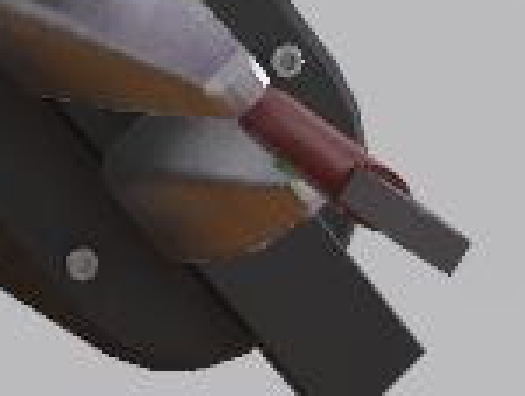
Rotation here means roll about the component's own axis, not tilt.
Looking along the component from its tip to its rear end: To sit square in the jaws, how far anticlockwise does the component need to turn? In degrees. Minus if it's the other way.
-19
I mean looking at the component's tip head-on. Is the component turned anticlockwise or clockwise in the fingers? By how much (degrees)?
anticlockwise, 19 degrees
